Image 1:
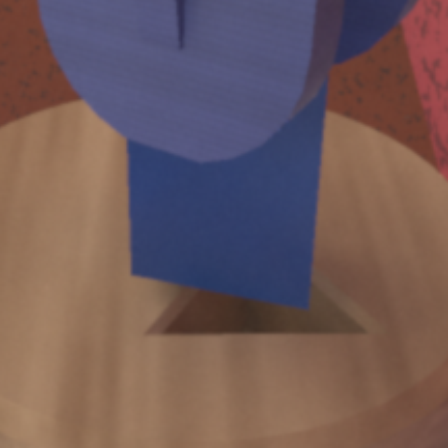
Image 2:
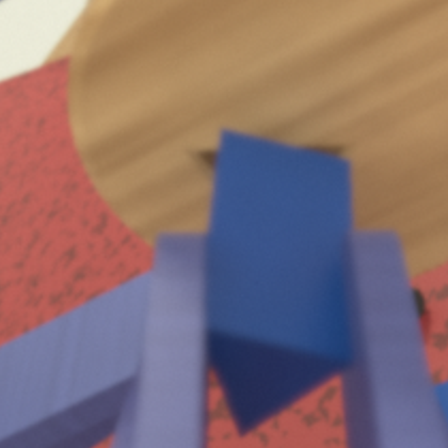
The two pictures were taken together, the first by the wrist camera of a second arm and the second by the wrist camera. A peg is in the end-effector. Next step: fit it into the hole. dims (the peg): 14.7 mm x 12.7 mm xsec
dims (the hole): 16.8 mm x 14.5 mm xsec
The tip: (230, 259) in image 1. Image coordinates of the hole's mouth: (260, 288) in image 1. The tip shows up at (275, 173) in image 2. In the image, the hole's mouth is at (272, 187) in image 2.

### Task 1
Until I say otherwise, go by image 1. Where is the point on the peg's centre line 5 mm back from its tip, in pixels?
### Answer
(232, 211)
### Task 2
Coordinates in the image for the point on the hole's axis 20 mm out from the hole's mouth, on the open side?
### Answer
(275, 73)
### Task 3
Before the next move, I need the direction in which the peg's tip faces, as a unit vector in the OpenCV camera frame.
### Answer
[0.00, 0.83, 0.55]
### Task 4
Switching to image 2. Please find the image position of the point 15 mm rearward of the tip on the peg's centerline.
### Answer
(270, 264)
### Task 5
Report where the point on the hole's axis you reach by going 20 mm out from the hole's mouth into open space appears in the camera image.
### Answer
(273, 310)
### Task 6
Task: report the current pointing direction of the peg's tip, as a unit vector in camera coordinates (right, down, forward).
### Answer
[0.05, -0.53, 0.85]
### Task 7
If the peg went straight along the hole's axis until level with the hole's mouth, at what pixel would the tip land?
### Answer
(275, 165)
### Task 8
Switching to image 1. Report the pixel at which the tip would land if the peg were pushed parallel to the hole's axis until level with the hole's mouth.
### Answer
(230, 274)
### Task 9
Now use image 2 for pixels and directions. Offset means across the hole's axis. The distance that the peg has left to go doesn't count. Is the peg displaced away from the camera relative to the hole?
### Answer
No
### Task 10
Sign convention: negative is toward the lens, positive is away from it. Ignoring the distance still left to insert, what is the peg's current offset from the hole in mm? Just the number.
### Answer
-3
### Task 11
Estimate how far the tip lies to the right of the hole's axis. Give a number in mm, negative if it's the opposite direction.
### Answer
0
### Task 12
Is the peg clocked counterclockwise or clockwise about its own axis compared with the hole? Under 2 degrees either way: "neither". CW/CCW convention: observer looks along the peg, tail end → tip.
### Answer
Clockwise
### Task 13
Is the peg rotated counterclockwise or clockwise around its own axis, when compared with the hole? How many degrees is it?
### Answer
18 degrees clockwise
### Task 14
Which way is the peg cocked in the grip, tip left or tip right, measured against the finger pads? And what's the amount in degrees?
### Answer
4 degrees right
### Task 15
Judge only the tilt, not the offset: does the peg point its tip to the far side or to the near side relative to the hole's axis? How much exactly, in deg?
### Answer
0 degrees
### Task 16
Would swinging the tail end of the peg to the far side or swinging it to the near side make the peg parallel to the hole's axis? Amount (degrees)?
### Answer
0 degrees
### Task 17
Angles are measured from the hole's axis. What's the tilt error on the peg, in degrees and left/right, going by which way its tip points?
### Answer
2° right
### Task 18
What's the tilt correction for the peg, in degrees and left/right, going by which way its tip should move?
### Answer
2° left
